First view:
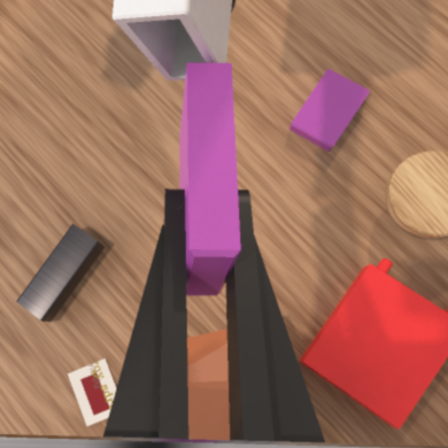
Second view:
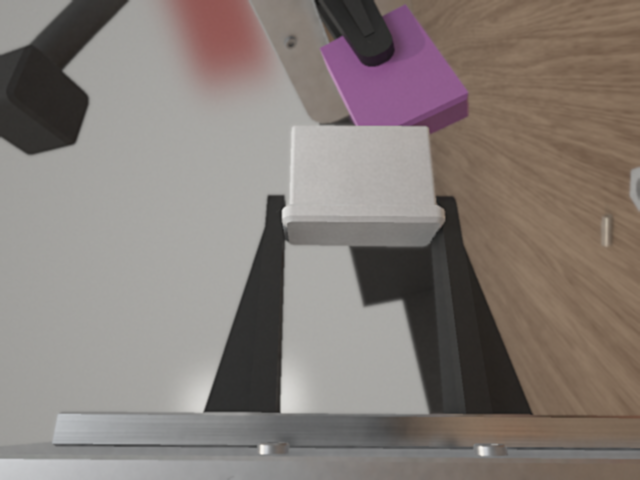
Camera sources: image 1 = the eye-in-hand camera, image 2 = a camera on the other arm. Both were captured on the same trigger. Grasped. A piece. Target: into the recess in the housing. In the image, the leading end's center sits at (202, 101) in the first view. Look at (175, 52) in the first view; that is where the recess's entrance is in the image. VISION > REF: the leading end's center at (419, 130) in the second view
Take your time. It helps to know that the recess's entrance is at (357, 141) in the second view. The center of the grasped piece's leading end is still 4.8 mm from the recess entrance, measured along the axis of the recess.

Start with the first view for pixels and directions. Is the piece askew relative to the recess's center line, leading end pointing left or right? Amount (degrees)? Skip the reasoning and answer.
left, 5 degrees
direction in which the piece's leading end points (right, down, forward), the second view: [0.29, 0.81, -0.51]
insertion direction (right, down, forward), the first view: [0.09, -1.00, 0.00]
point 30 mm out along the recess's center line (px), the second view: (354, 48)
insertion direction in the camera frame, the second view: [-0.01, 0.93, -0.37]

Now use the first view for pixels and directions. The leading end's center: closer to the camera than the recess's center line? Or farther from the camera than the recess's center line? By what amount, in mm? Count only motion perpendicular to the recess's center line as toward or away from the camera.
farther, 15.2 mm

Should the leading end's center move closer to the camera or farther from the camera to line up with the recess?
closer
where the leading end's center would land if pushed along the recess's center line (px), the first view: (204, 80)
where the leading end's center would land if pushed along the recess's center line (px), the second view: (421, 146)

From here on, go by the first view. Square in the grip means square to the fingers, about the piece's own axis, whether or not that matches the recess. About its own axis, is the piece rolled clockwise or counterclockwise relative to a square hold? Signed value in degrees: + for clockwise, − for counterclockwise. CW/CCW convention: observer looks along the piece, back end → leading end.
0

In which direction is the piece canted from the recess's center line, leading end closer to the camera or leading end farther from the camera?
farther

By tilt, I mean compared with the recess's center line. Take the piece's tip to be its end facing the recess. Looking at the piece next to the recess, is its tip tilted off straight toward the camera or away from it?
Its tip is tilted off away from the camera.

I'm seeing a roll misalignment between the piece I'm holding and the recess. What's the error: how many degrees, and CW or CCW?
18° CW
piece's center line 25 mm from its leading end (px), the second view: (384, 70)
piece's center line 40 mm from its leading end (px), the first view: (206, 270)
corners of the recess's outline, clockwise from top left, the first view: (125, 22), (179, 18), (214, 76), (171, 77)
